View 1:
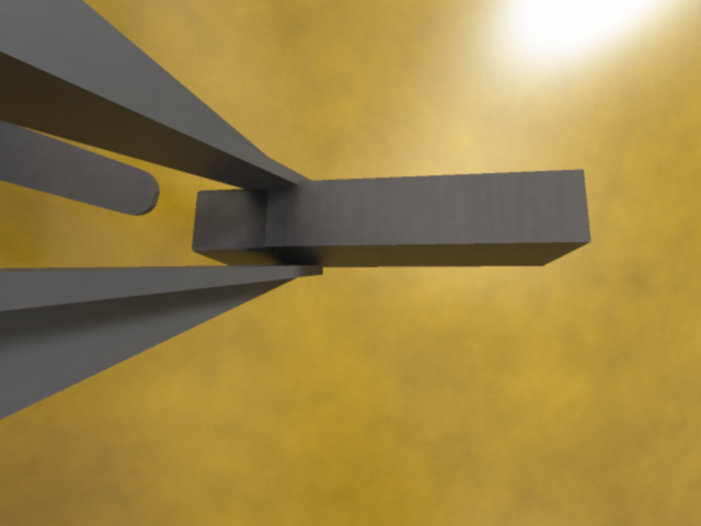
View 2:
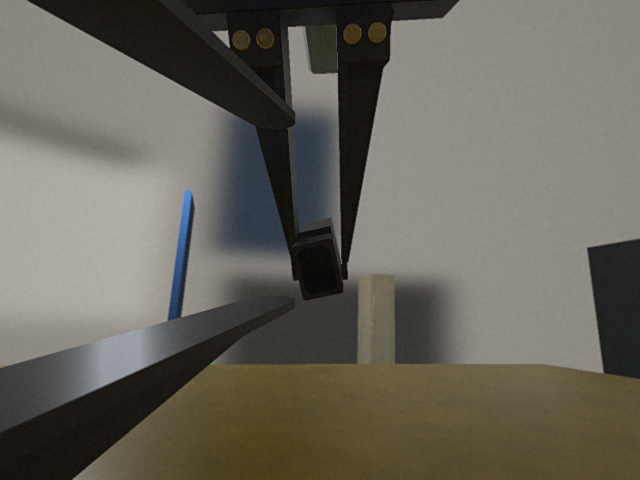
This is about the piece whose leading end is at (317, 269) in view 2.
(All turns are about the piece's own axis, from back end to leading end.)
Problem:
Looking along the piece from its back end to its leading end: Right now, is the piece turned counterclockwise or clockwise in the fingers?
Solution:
clockwise
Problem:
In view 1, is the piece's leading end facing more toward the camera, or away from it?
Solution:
away
